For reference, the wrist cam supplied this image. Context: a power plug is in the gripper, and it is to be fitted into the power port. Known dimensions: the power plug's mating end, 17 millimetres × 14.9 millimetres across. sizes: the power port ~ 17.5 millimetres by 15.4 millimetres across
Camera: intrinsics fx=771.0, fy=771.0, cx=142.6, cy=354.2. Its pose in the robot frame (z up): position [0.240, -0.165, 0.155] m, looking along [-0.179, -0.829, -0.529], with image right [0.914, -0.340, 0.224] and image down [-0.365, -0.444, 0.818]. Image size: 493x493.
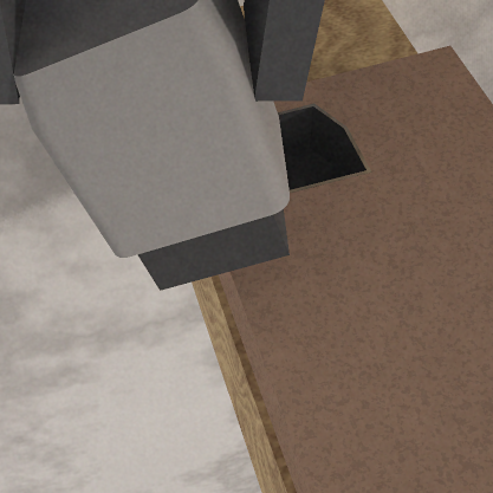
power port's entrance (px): (291, 149)
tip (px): (221, 232)
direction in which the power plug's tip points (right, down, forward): [0.40, 0.55, 0.73]
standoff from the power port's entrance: 6.6 mm
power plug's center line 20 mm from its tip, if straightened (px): (215, 113)
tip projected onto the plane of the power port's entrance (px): (222, 263)
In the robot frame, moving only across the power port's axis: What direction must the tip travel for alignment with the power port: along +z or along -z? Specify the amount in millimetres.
17.5 mm -z
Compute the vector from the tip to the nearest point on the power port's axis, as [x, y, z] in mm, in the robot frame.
[15.4, -3.7, -17.5]
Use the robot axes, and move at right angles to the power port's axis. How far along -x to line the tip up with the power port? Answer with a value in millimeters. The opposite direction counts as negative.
-15.4
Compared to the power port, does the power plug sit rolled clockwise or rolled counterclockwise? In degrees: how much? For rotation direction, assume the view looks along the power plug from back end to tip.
13° clockwise
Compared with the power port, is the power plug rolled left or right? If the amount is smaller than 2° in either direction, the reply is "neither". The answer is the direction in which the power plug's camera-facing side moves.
left
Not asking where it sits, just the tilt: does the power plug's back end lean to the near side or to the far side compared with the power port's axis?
far side
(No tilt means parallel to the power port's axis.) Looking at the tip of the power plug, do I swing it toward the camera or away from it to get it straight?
Away
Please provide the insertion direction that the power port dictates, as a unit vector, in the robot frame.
[-0.23, -0.97, 0.00]
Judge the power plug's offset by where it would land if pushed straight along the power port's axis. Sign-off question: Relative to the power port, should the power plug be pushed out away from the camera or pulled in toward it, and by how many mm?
Out away from the camera, 21.5 mm
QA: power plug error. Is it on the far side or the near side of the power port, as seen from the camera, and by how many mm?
Near side, 21.5 mm
